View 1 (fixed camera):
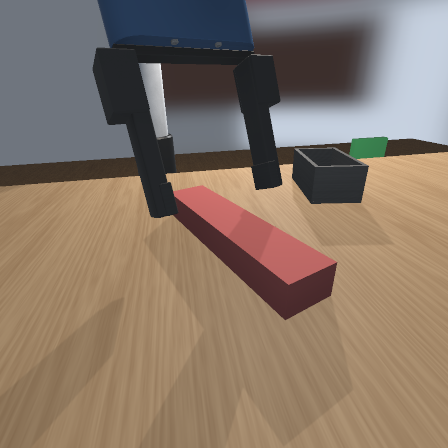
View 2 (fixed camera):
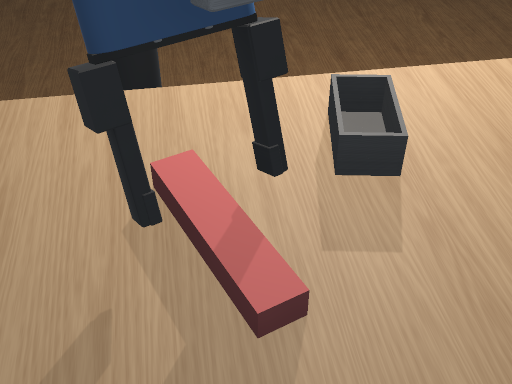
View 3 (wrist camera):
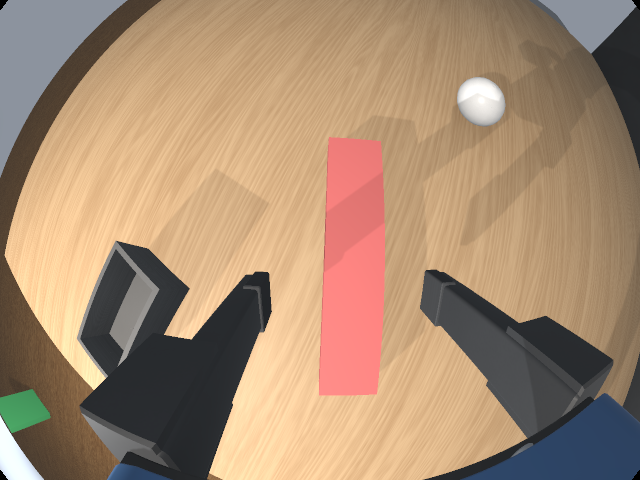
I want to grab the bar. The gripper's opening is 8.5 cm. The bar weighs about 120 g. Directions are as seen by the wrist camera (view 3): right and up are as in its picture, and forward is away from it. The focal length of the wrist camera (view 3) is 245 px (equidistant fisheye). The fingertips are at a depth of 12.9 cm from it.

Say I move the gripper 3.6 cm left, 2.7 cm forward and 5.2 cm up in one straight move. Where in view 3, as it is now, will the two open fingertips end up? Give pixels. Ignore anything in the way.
(226, 204) and (354, 203)

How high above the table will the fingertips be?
1.2 cm

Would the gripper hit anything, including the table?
Yes

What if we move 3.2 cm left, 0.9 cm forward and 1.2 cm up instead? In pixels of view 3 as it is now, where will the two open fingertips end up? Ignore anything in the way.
(220, 267) and (365, 268)

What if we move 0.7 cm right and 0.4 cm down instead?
(283, 301) and (431, 296)

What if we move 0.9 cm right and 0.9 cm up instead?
(286, 277) and (436, 274)

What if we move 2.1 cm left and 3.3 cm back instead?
(208, 306) and (407, 307)
